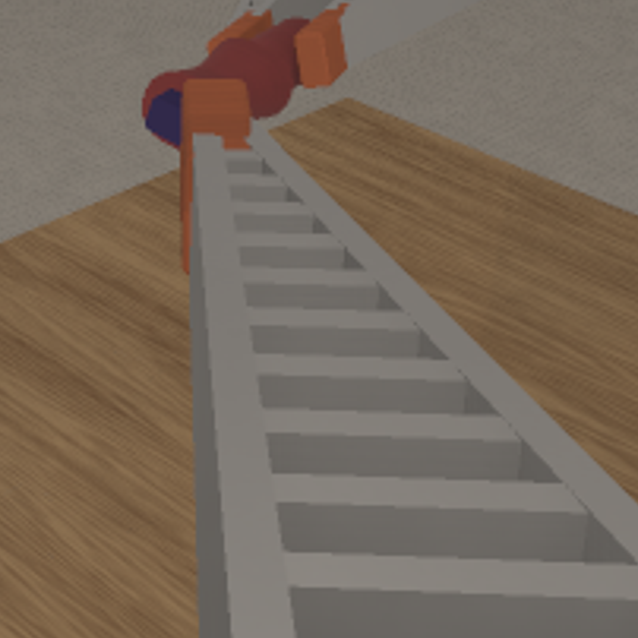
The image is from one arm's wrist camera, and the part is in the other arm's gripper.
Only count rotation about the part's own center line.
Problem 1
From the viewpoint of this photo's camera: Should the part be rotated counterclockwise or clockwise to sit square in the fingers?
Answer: Counterclockwise
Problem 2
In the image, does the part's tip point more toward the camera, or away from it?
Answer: Toward
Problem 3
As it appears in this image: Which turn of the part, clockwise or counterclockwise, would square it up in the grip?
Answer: Counterclockwise
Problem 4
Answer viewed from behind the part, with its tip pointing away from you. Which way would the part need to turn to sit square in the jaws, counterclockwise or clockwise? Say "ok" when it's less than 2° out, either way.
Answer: Clockwise
